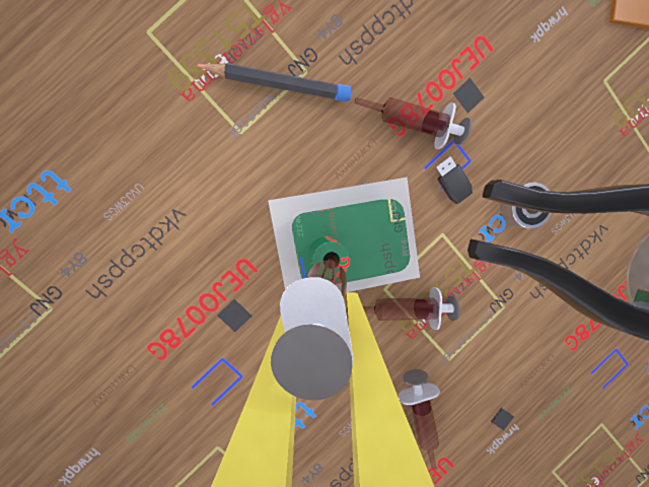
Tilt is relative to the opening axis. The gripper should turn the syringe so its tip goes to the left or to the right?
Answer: So the tip goes to the left.
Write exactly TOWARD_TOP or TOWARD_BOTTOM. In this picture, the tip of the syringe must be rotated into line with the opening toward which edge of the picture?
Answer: TOWARD_BOTTOM
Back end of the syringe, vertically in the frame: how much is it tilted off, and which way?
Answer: 6°, down
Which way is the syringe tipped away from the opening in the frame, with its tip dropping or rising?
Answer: rising
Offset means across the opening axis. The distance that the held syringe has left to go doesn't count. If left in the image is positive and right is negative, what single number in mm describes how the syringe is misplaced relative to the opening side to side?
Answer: +1.8 mm
